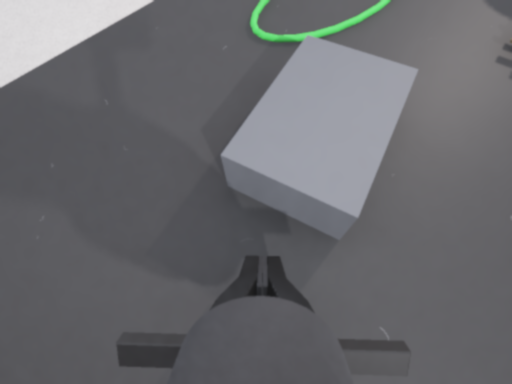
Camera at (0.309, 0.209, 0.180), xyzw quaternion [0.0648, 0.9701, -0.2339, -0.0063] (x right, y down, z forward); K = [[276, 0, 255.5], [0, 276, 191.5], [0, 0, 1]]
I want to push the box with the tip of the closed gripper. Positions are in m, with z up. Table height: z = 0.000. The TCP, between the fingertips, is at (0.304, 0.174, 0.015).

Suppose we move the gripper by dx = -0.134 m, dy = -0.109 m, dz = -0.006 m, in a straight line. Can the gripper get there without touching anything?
No
